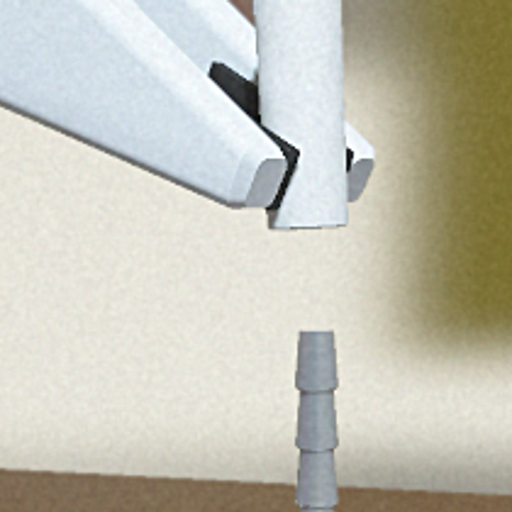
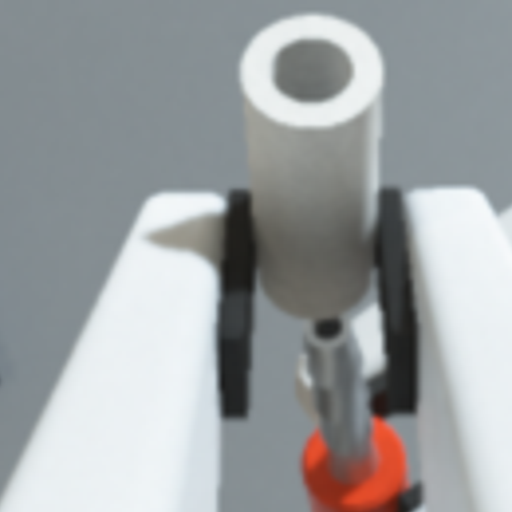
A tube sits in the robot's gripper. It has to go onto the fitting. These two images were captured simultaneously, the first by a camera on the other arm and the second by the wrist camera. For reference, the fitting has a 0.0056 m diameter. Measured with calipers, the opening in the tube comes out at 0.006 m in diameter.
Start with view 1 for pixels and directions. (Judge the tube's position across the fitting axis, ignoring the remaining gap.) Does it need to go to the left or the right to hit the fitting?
right
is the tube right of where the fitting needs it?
no
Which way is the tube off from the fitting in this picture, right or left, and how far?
Left, 1.0 mm
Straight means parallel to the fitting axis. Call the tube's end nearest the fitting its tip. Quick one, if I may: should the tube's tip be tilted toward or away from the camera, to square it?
Toward
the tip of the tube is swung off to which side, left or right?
right
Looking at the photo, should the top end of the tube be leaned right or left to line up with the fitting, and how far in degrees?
Right, 3°
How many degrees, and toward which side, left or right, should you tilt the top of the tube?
3 degrees, right
